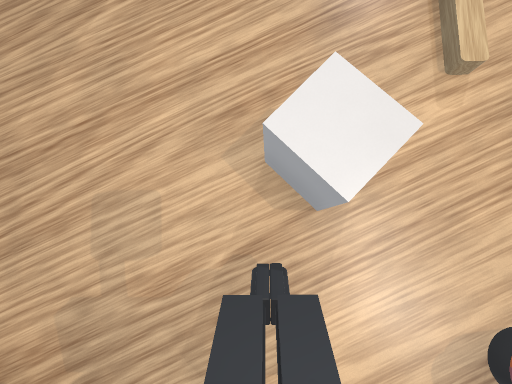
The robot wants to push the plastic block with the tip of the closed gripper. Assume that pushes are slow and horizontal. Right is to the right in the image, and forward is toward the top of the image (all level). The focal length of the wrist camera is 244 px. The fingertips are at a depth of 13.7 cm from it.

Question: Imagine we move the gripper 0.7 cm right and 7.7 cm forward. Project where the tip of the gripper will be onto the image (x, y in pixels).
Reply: (280, 142)

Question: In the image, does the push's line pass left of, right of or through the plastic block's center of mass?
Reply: Left of it

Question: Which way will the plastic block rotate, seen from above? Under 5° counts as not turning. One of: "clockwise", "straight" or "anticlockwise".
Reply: clockwise
